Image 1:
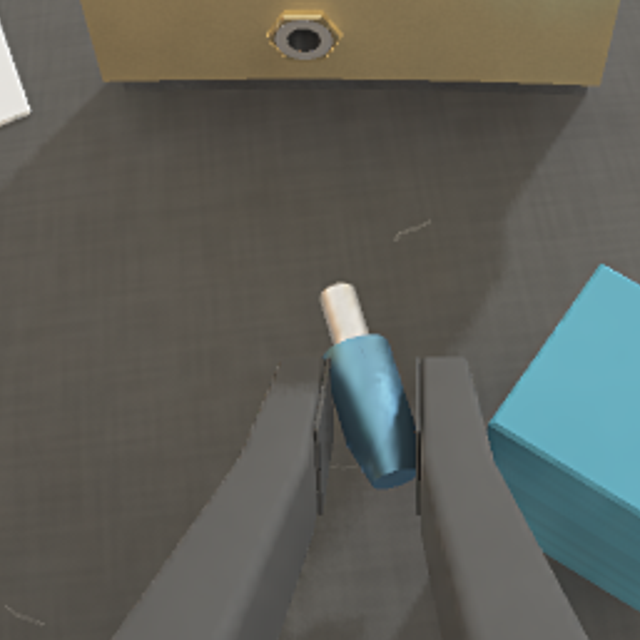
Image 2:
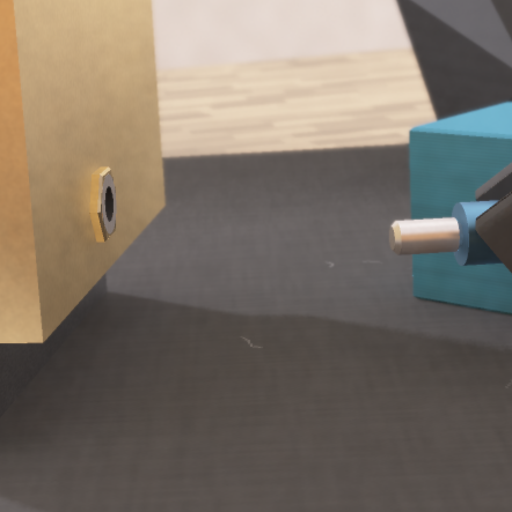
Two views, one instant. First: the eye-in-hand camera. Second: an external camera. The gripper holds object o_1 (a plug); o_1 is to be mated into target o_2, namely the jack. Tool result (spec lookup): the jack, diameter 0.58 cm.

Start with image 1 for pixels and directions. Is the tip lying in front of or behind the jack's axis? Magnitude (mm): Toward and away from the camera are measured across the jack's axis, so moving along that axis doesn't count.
7.5 mm behind
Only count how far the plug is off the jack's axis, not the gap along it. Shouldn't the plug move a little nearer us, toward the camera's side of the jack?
Yes
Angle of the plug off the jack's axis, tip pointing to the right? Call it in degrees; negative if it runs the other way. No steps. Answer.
-17
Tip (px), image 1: [335, 289]
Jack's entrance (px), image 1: [303, 40]
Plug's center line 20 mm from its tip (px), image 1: [372, 407]
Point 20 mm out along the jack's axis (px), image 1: [295, 131]
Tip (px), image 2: [391, 238]
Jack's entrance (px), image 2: [109, 204]
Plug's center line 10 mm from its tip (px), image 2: [453, 234]
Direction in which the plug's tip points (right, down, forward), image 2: [-0.99, 0.06, -0.08]
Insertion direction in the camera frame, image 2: [-0.98, 0.02, 0.21]
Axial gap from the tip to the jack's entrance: 44.0 mm
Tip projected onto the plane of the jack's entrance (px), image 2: [122, 243]
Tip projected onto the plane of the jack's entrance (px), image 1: [346, 72]
